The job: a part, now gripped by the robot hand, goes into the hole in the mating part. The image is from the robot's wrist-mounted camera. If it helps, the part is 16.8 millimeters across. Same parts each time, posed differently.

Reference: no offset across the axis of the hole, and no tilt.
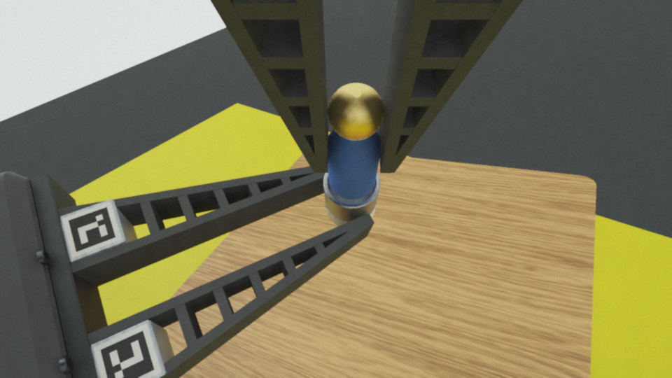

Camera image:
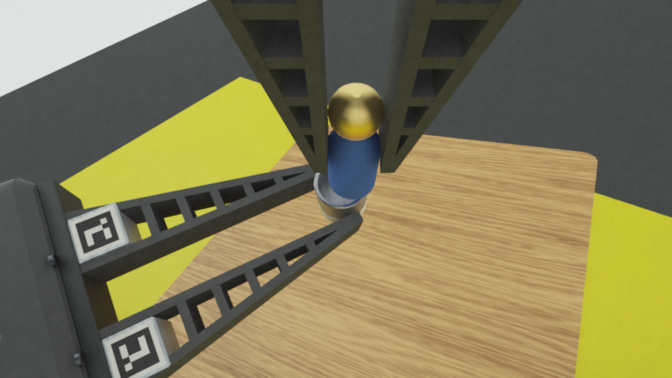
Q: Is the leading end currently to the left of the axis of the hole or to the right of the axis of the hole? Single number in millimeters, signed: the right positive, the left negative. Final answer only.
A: 4.0

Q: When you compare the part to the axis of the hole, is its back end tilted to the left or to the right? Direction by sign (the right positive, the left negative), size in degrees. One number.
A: 1

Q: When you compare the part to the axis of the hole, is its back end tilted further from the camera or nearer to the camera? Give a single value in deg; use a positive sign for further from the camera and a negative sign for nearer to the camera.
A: 5

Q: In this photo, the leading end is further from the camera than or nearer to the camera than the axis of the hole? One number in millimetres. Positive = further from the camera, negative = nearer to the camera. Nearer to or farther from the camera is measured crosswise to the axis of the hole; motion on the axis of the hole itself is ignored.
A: -1.8

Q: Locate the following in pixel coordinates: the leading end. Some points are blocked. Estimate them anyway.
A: (352, 178)

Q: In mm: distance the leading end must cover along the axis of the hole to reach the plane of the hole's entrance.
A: 8.0 mm

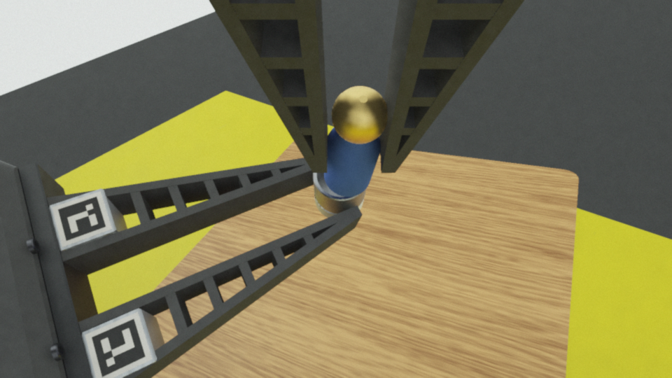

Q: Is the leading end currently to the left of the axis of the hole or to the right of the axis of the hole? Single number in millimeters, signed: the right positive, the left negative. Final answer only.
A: 2.3

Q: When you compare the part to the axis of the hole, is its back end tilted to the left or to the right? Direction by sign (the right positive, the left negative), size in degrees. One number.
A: 2

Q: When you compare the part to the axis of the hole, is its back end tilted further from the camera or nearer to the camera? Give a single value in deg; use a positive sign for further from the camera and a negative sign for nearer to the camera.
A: -1

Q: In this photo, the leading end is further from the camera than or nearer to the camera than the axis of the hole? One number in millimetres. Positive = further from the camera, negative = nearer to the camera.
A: -2.1

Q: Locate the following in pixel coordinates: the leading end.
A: (347, 175)

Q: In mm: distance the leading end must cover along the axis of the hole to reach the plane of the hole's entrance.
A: 4.2 mm

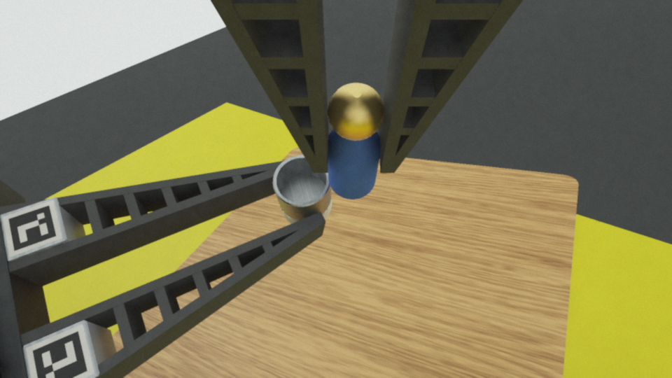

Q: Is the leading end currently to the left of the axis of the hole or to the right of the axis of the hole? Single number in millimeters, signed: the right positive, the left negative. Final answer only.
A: 18.0

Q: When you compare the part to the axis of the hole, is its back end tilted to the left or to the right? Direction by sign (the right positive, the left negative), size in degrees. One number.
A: 0

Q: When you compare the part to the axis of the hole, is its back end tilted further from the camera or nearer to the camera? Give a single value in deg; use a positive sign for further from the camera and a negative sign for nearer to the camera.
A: 0

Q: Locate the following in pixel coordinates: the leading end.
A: (352, 178)

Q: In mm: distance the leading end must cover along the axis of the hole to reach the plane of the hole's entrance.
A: 0.1 mm

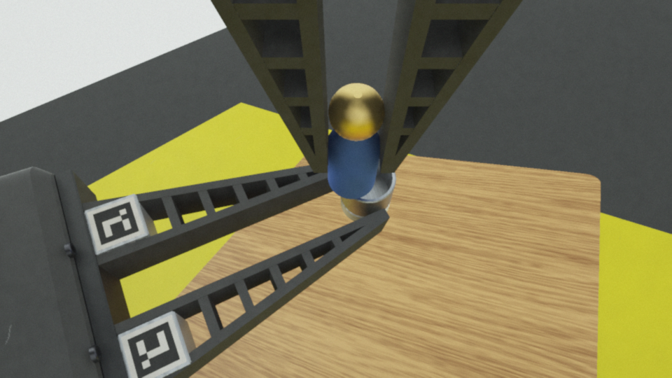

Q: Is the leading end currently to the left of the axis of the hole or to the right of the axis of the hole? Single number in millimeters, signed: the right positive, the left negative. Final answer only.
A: -6.0

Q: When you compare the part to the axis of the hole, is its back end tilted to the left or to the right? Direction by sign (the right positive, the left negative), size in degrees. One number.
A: 1

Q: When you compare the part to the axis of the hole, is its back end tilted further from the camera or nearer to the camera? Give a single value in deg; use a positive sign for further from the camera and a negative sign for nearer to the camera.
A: 0

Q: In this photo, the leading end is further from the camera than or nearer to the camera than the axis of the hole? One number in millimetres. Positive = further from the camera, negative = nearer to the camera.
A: -3.5

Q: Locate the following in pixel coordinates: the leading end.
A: (351, 178)

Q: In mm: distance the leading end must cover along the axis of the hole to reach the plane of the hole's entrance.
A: 4.7 mm

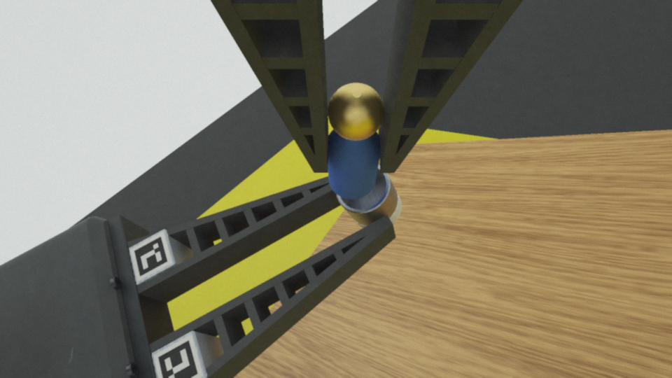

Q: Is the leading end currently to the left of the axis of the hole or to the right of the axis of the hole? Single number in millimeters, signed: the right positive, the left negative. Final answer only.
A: -2.2

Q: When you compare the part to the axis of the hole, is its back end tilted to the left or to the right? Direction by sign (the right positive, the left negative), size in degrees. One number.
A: 19

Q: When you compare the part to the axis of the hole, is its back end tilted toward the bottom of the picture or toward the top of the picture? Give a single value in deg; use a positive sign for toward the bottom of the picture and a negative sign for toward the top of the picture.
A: 0

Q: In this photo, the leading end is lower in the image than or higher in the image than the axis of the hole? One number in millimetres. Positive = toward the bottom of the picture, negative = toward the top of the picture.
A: -1.1

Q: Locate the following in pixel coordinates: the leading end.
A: (352, 178)

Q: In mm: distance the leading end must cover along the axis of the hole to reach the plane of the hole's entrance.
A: 5.4 mm

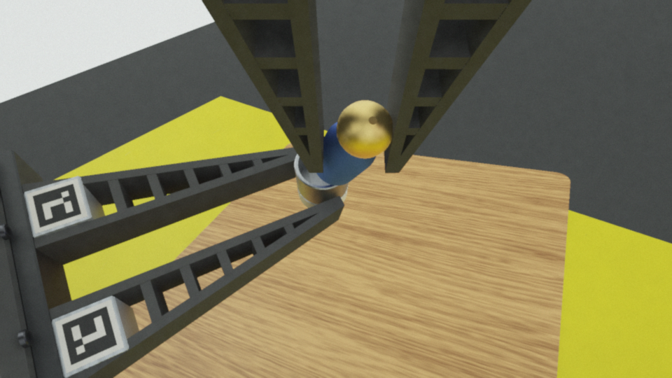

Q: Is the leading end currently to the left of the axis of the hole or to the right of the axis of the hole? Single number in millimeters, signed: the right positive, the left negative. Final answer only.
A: 5.0

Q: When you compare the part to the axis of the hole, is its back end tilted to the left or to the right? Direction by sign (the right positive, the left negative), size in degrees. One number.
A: 10

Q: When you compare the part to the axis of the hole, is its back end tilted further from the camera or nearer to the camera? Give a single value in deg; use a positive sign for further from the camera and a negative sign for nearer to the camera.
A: -15

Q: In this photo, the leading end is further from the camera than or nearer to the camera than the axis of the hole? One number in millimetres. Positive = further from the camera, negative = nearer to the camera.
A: -0.9

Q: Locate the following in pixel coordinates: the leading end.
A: (336, 162)

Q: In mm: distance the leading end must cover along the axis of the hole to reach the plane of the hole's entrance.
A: 2.6 mm
